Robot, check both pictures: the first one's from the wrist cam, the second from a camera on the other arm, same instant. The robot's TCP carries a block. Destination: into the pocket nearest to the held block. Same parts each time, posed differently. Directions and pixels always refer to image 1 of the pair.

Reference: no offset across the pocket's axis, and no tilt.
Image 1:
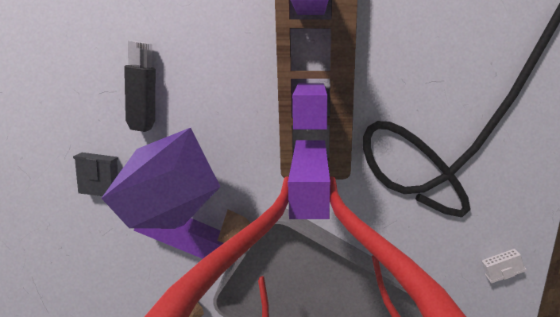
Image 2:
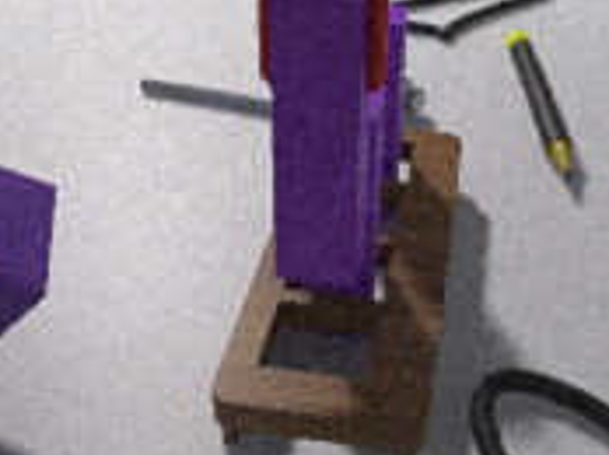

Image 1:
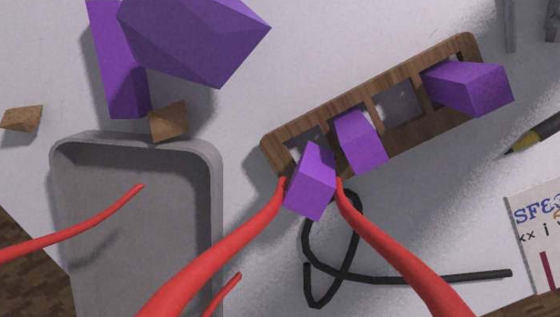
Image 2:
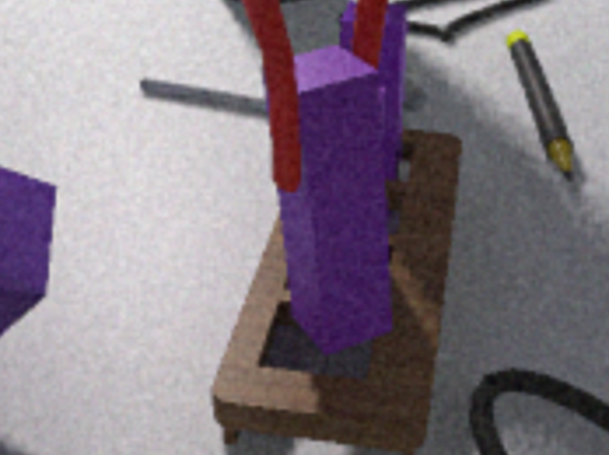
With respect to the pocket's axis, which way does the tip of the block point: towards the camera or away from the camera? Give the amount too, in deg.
4.4 degrees away

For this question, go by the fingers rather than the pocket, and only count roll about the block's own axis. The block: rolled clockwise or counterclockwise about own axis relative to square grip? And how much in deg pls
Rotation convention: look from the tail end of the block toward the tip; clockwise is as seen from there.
26.0 degrees clockwise

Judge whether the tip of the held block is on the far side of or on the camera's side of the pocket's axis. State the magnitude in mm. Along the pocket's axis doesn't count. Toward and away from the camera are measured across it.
3 mm to the far side

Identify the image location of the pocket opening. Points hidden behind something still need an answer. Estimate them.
(309, 151)

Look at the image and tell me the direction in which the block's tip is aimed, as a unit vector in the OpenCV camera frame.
[0.05, -0.24, 0.97]

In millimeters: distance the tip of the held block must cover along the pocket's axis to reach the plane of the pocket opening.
4 mm

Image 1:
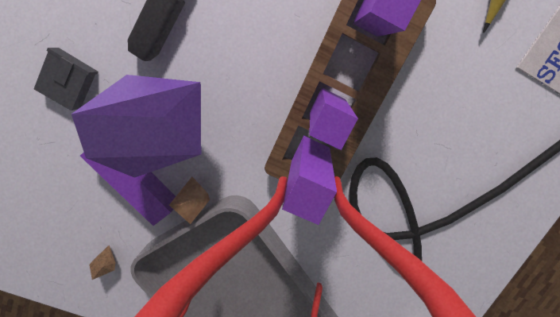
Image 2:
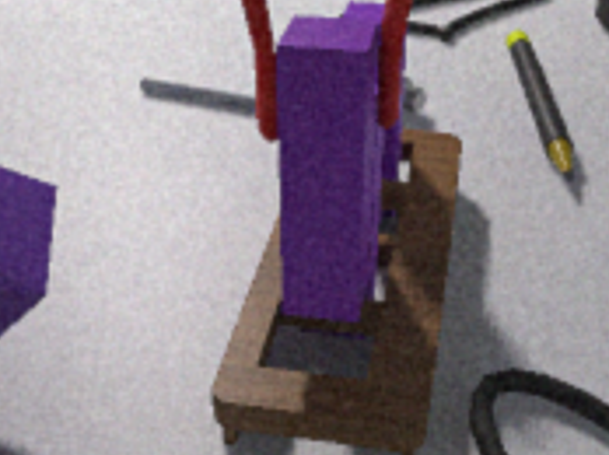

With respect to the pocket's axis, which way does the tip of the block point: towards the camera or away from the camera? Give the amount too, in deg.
0.1 degrees away

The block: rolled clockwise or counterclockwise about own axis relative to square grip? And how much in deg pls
25.7 degrees clockwise

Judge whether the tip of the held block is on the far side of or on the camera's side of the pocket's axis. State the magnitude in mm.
2 mm to the camera's side

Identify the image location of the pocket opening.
(307, 151)

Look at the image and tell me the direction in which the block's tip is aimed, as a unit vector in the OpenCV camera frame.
[0.00, -0.32, 0.95]

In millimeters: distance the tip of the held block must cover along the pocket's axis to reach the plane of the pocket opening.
11 mm
